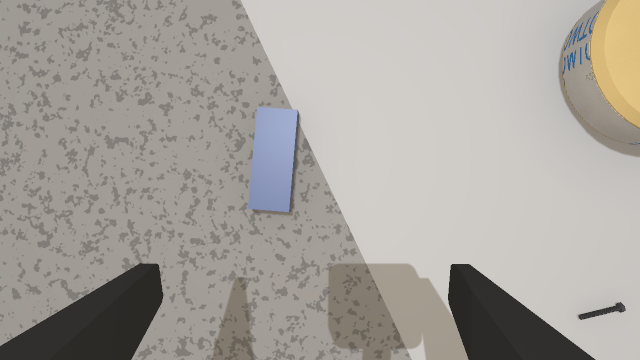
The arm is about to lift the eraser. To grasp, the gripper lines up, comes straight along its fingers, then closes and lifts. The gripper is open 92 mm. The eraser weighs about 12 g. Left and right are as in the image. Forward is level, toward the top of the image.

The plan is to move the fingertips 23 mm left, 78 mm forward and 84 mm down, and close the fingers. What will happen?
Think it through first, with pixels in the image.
Open fingertips: (185, 101) and (360, 99)
Their height above the table: 19 mm
Way in: clear.
Between the pads: nothing. They close 5 mm short of it.
Answer: The fingers miss it, and close on air.

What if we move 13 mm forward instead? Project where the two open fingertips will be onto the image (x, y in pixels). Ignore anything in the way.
(161, 240) and (448, 241)

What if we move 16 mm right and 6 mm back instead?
(211, 298) and (502, 300)

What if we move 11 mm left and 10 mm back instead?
(128, 311) and (415, 313)

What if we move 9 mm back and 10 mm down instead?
(172, 301) and (441, 303)
